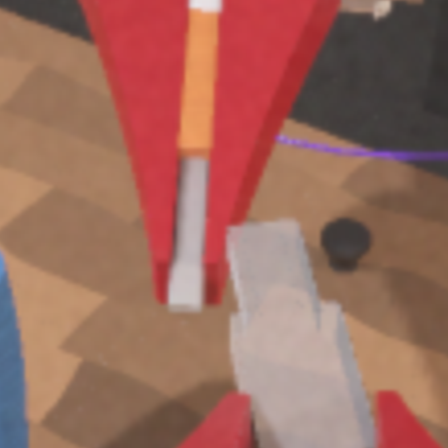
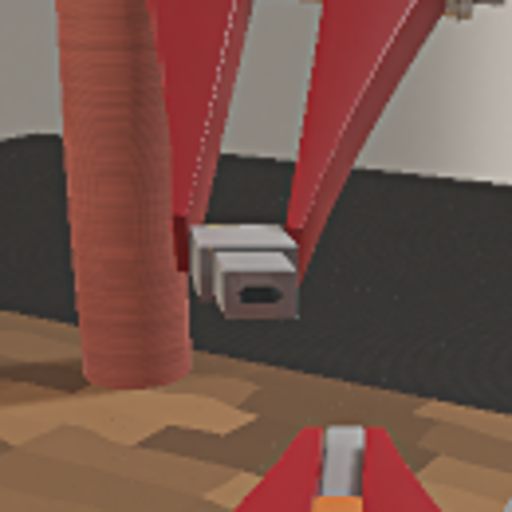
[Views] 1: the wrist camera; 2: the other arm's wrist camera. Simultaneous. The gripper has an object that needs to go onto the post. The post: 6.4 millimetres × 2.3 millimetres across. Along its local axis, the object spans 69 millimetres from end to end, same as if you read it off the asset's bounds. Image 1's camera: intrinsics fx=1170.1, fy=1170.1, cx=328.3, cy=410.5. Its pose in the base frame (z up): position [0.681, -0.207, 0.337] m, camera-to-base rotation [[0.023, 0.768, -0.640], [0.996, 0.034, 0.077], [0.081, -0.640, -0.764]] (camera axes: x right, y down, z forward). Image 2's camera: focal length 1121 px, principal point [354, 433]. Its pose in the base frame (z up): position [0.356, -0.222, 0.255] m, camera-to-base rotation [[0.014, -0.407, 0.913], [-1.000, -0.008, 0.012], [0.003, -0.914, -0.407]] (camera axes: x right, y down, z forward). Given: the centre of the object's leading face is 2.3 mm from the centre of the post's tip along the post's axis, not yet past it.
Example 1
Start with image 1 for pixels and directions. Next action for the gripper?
Tilt the object's back end 11° left, pivoting on its leading end. Move the object 13 mm left and 23 mm away from the camera. Then push it straight on.
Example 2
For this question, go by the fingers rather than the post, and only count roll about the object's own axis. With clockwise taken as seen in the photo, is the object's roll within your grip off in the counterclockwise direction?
No
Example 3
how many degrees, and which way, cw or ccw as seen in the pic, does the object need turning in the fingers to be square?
5° ccw
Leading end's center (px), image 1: [262, 237]
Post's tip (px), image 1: [184, 308]
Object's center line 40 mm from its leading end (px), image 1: [310, 431]
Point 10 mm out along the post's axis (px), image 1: [181, 351]
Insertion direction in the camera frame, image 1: [-0.02, -0.82, 0.57]
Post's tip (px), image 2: [345, 433]
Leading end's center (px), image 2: [260, 294]
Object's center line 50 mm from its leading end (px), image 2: [234, 248]
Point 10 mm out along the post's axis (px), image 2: [346, 414]
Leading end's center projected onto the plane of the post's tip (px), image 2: [259, 297]
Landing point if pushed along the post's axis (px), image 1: [262, 227]
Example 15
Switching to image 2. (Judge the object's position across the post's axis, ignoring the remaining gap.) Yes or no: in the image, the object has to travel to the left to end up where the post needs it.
No
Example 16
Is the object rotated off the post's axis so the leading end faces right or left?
Right
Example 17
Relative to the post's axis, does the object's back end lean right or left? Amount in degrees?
Left, 11°
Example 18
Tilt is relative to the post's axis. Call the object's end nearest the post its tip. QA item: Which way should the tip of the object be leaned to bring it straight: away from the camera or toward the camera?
The tip should be leaned 3° away from the camera.
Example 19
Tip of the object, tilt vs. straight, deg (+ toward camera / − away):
3°
